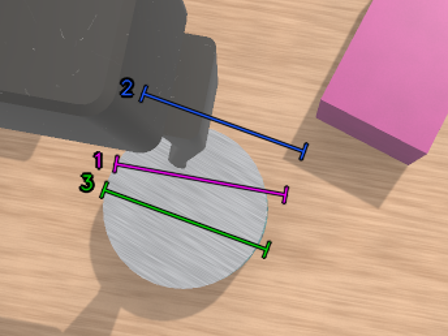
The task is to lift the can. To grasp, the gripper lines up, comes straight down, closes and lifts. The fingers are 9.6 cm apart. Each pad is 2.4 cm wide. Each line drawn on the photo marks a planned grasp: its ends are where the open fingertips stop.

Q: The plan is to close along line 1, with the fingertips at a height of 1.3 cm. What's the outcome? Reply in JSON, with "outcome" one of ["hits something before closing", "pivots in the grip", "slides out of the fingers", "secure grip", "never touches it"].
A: {"outcome": "secure grip"}
